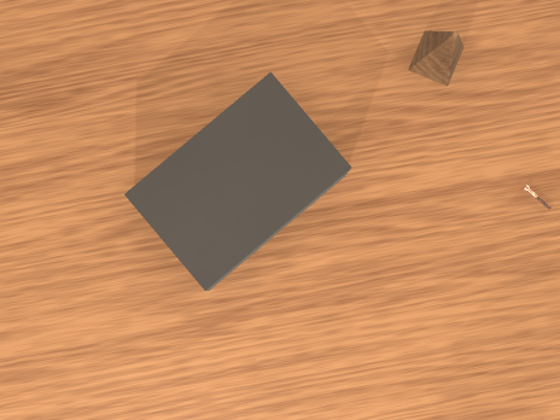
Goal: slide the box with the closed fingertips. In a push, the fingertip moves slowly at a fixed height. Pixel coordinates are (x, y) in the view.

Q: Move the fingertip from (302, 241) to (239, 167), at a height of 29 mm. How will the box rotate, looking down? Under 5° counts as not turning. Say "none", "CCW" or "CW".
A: CCW
